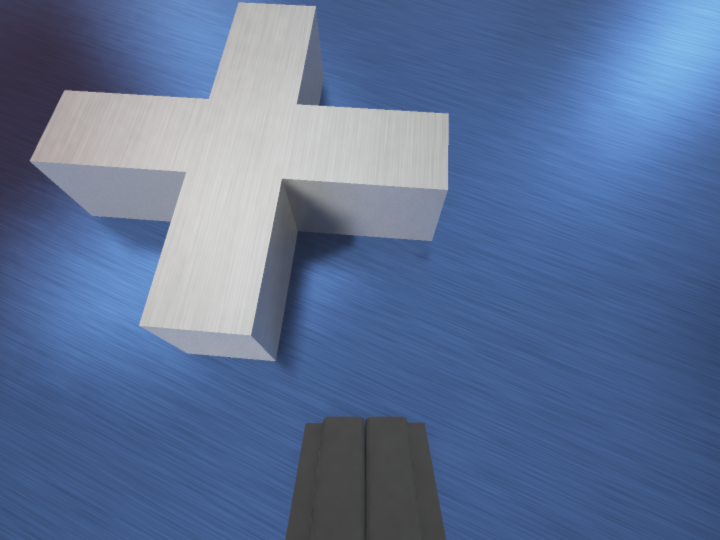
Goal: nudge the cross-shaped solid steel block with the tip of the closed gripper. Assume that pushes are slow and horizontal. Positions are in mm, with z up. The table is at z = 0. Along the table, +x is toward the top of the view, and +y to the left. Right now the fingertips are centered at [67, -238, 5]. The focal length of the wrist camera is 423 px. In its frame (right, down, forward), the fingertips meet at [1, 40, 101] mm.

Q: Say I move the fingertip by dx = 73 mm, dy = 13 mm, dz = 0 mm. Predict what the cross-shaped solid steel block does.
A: It slides, and turns counterclockwise by about 10° (seen from above).
